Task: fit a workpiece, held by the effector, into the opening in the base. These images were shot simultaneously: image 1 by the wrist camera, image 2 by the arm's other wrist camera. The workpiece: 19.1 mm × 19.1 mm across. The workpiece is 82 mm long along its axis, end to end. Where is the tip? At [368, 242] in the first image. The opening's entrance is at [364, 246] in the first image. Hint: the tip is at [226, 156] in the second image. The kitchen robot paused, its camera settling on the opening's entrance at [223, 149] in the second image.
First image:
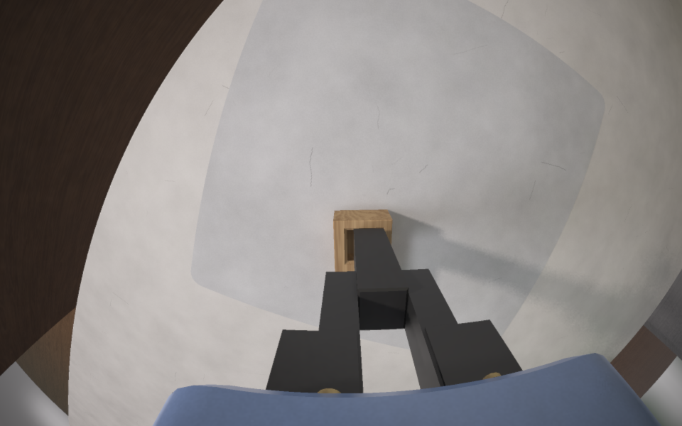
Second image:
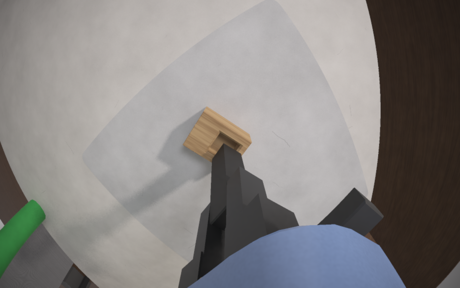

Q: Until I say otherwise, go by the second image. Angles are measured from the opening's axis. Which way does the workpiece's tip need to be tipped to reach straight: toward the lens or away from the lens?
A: Away from the lens, by 2°.
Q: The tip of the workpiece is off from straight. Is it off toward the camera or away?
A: toward
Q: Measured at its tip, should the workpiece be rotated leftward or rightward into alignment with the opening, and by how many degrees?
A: Rightward, 4°
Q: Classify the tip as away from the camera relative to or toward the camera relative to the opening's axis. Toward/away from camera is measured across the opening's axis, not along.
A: Away
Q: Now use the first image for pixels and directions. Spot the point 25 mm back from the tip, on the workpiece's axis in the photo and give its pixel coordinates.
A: [371, 256]
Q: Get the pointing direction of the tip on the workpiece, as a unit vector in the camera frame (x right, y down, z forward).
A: [0.02, -0.22, 0.97]
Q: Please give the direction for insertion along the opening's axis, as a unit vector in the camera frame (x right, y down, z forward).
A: [0.01, -0.29, 0.96]
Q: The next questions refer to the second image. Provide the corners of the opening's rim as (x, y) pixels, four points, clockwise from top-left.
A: [219, 133], [240, 146], [226, 164], [206, 152]
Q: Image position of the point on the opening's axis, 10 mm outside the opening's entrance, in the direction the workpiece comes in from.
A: [223, 153]
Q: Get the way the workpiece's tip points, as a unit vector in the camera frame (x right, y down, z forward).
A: [-0.06, -0.39, 0.92]
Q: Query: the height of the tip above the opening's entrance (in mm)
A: 4.7
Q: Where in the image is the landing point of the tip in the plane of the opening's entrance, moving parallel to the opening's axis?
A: [226, 153]
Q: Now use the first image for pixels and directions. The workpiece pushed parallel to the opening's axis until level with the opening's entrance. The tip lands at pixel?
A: [368, 239]
